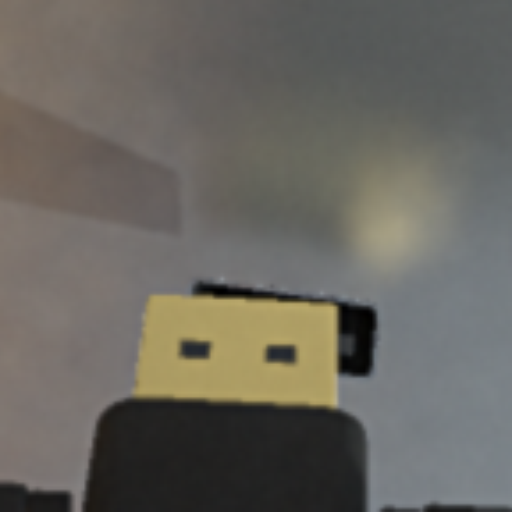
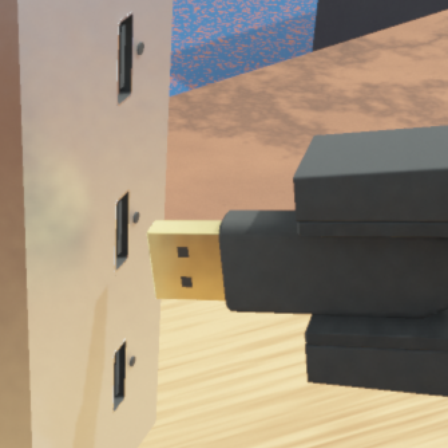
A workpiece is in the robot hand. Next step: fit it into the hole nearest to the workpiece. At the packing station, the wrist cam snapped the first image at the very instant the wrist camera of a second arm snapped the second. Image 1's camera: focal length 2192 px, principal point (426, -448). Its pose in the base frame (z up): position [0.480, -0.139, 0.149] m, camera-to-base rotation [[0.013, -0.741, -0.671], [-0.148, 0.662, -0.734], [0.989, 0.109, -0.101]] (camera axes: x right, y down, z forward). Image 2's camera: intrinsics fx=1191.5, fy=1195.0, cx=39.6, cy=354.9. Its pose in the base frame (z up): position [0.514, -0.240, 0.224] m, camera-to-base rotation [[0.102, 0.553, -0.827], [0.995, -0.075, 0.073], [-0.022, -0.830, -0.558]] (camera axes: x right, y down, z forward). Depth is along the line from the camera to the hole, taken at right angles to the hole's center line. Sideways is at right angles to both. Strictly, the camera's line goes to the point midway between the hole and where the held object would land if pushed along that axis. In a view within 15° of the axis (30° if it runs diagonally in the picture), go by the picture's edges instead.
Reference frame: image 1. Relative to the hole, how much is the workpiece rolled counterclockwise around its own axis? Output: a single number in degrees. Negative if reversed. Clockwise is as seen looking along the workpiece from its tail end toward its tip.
0
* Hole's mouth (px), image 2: (122, 231)
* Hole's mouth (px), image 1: (281, 329)
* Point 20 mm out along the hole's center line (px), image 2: (237, 256)
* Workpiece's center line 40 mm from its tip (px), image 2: (413, 264)
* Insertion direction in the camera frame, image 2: [-0.89, -0.24, 0.39]
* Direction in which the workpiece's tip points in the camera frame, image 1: [-0.04, -0.26, 0.96]
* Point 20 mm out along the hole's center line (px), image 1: (219, 499)
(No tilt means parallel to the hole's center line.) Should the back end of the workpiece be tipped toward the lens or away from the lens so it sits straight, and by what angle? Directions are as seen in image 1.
Toward the lens, 3°
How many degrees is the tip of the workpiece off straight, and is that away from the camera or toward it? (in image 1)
3°, toward the camera
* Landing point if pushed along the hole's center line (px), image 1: (262, 272)
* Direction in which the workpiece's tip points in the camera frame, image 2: [-0.91, -0.05, 0.40]
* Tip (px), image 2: (154, 259)
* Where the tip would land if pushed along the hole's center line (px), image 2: (112, 250)
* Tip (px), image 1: (239, 327)
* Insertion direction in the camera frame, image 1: [0.12, -0.15, 0.98]
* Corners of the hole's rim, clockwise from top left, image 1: (192, 279), (378, 306), (371, 378), (186, 351)
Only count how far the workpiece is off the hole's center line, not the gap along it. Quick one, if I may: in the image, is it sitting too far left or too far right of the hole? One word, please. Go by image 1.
left
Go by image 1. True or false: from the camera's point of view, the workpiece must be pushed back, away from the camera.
True
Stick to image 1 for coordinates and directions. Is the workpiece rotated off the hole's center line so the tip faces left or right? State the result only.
Left
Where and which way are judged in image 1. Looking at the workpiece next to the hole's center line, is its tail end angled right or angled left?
Right
